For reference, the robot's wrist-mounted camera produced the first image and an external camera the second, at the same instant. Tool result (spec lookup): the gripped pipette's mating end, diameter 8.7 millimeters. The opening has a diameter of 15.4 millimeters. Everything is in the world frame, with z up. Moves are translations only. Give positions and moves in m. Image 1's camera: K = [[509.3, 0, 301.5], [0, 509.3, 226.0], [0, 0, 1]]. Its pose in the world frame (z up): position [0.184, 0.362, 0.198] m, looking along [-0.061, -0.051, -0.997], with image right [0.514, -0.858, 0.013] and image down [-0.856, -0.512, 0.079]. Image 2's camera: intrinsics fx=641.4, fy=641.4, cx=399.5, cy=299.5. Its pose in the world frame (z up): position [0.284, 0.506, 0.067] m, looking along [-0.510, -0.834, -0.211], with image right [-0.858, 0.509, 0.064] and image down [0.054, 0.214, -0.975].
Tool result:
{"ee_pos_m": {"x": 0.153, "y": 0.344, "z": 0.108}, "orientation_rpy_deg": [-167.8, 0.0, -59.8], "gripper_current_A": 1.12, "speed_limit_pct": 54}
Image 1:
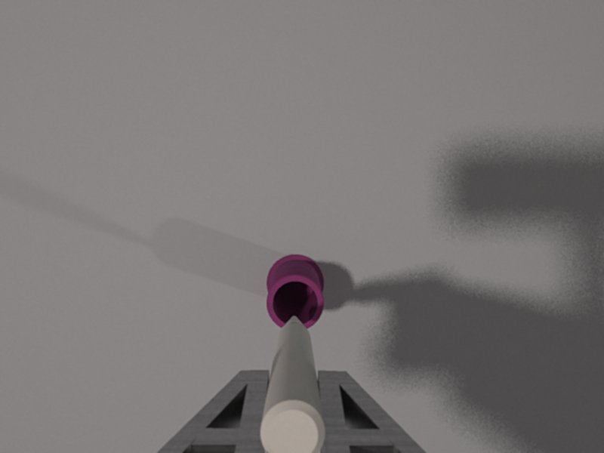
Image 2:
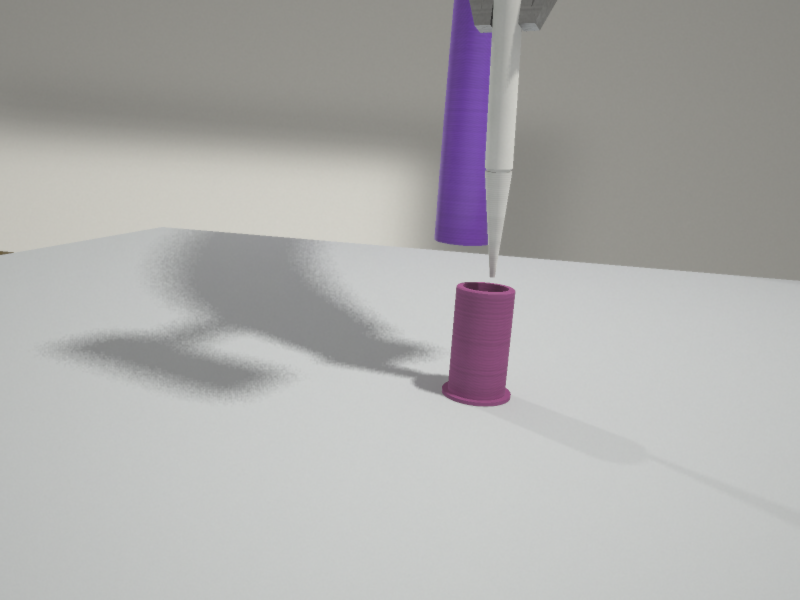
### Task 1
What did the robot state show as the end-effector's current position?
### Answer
{"x": 0.153, "y": 0.344, "z": 0.108}
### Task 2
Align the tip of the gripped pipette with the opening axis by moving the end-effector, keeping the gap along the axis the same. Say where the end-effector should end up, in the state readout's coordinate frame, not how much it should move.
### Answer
{"x": 0.157, "y": 0.346, "z": 0.108}
